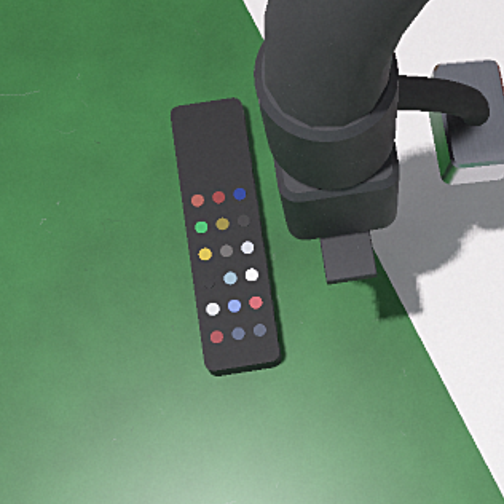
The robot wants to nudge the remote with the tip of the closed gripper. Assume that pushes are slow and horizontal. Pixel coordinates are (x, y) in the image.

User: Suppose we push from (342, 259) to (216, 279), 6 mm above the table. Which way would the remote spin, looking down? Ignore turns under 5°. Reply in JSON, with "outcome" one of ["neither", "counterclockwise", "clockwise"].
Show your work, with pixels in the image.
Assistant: In the image, it goes mostly left.
The center of mass is at (225, 235).
The push's line passes below the center of mass.
Pushing left, below the center of mass, turns it clockwise.
Answer: {"outcome": "clockwise"}
